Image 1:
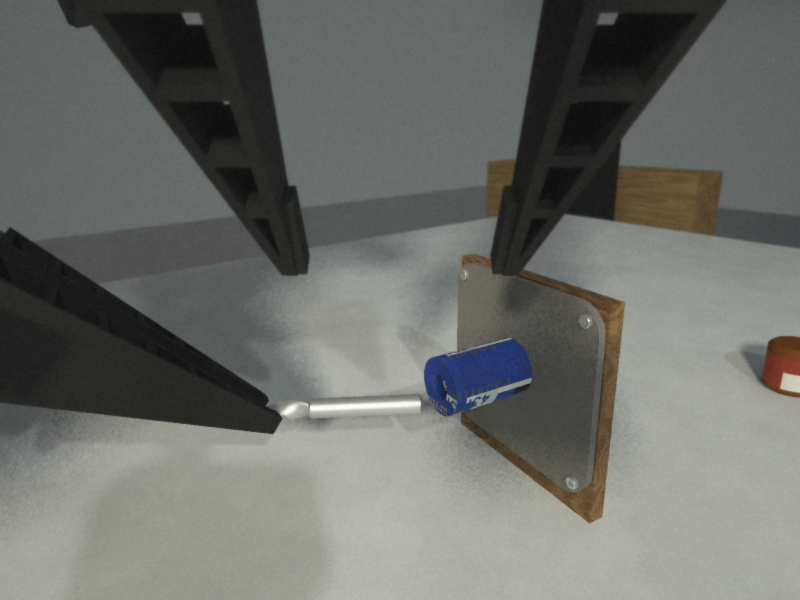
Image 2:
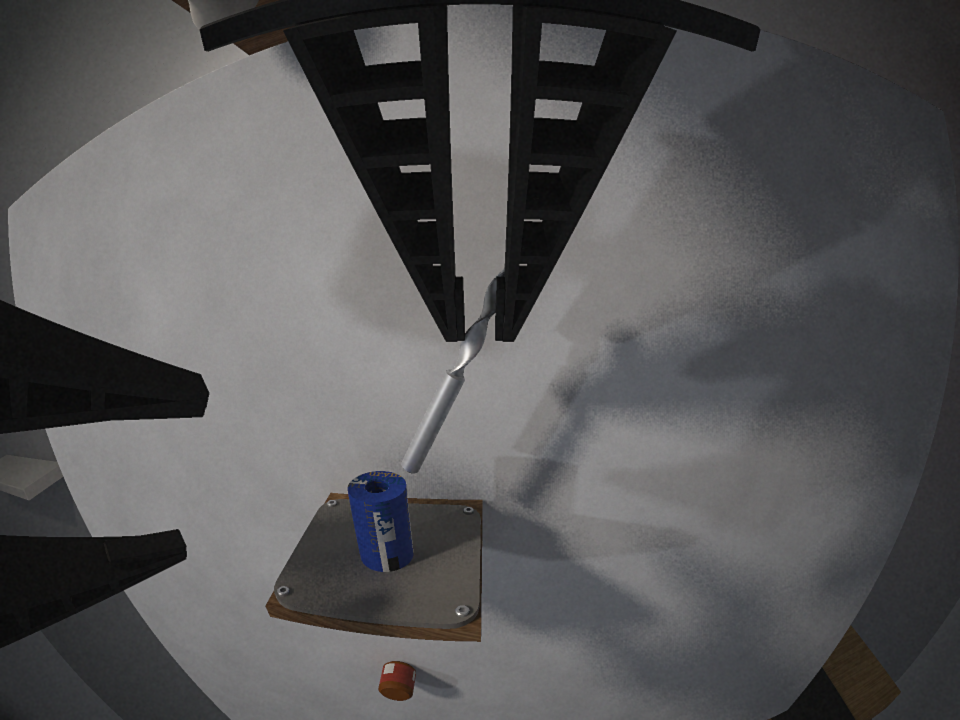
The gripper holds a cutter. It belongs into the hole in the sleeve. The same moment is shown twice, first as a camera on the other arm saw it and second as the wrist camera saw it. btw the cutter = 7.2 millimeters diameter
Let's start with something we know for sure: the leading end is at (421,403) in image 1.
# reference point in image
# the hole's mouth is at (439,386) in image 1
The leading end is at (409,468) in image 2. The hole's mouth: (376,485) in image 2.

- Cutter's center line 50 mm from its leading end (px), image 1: (285,409)
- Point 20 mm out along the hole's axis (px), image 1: (389,401)
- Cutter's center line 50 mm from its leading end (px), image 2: (467,351)
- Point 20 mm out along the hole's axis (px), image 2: (370,435)
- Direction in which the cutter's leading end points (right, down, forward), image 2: [-0.44, 0.86, 0.24]
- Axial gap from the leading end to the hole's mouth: 1.4 mm
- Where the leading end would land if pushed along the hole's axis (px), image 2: (409,471)
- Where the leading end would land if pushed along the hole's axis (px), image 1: (425,402)
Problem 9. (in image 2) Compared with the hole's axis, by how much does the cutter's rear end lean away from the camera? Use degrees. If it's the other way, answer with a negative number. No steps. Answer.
-8
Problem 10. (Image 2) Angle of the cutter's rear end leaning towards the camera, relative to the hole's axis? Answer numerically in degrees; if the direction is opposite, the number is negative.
8
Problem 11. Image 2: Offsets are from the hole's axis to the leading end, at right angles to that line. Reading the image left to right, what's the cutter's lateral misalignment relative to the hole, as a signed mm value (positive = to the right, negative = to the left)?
+12.5 mm
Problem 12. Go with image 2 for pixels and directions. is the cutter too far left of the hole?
no
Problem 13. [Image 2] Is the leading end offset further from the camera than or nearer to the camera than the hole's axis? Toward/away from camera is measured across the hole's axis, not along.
Further
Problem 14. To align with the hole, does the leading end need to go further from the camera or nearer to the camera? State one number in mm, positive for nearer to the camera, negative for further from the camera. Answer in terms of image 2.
8.0
